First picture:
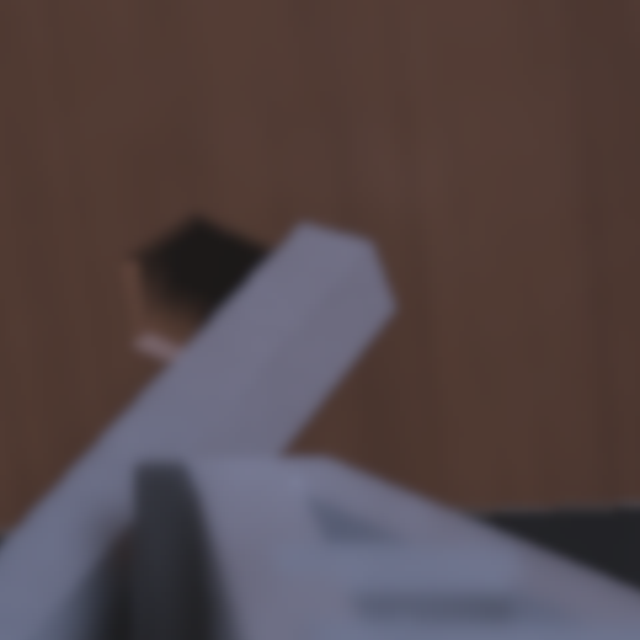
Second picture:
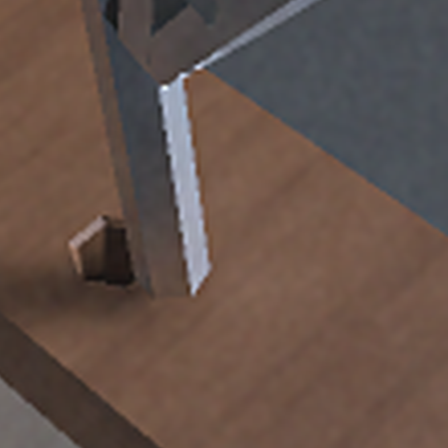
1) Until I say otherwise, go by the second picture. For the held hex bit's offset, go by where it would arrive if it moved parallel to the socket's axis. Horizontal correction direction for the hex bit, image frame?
left
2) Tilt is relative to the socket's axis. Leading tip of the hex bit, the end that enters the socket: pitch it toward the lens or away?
Away
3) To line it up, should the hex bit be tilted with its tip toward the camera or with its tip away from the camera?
Tilt it 8° with its tip away from the camera.
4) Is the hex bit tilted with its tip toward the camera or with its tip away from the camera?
It's tilted 8° with its tip toward the camera.
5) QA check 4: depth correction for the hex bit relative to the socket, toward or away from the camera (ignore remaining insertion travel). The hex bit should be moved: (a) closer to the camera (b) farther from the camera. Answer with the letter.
b
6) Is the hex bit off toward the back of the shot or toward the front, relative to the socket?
Toward the front
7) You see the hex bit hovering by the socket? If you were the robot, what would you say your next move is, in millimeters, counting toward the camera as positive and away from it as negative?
-3 mm
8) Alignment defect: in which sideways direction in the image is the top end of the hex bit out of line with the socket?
Left
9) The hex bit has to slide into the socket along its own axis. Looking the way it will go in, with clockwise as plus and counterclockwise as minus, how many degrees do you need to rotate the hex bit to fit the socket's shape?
+15°
